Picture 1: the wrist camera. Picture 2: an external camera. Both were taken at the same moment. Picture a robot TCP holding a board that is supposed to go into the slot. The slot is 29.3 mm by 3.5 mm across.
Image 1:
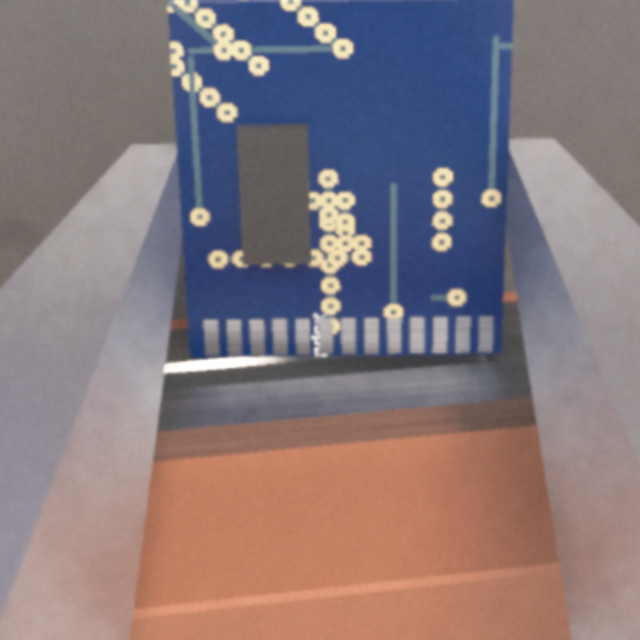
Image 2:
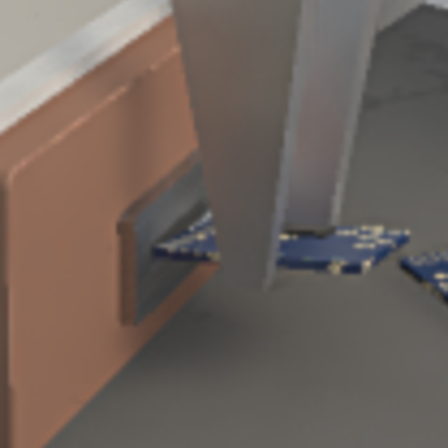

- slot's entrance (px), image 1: [322, 363]
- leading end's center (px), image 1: [345, 352]
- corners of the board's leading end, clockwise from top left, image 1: [191, 349], [499, 345], [501, 355], [190, 359]
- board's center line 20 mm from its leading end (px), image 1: [342, 147]
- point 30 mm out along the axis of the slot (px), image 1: [319, 36]
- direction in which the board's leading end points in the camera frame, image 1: [0.02, 0.91, 0.41]
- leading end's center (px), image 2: [182, 237]
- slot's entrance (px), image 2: [185, 226]
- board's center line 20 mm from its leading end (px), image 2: [303, 246]
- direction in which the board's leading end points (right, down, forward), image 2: [-0.94, -0.02, 0.35]
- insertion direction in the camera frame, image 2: [-0.93, -0.07, 0.36]
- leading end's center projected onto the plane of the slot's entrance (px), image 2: [180, 236]
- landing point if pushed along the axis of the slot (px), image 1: [345, 355]
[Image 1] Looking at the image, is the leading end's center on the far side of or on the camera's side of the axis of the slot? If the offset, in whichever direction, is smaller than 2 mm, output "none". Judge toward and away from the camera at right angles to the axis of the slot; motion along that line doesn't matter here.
none
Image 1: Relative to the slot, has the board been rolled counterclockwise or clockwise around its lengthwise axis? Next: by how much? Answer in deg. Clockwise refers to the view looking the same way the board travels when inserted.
9.4° clockwise
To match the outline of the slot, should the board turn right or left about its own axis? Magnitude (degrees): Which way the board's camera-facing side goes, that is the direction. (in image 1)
9.4° right
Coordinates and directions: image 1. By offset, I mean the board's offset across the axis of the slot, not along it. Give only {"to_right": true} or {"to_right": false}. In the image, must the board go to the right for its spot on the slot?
{"to_right": false}
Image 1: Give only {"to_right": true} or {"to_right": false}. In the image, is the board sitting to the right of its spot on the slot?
{"to_right": true}
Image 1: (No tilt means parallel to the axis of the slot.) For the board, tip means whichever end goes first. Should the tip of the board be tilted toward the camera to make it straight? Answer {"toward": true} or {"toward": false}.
{"toward": true}
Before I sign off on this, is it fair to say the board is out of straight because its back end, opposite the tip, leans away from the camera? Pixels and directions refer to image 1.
No
